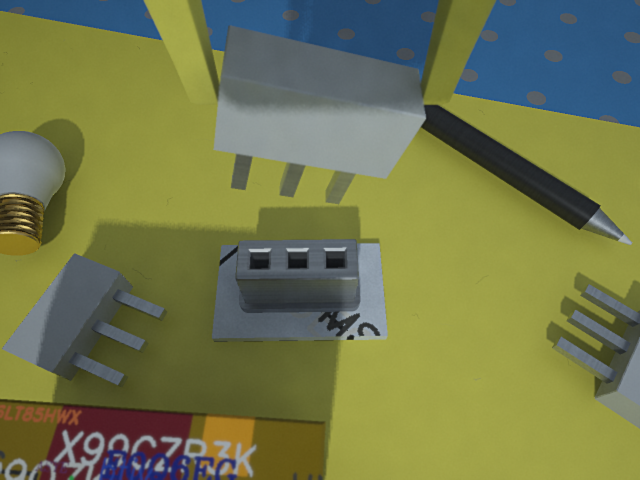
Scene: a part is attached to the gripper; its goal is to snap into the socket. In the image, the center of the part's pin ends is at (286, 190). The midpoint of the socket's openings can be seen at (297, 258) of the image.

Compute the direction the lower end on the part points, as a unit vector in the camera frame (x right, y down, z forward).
[-0.26, 0.46, 0.85]
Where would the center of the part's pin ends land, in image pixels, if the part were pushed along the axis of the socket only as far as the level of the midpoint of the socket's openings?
(293, 252)
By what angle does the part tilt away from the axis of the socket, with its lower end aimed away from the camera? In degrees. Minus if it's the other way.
2
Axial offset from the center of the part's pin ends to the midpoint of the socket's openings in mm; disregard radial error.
33.6 mm
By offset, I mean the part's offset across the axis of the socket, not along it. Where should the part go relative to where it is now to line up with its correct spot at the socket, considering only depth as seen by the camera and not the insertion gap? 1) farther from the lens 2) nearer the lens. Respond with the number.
2
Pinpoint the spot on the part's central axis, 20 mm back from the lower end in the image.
(304, 138)
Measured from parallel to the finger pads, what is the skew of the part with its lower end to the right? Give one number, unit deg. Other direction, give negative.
-15
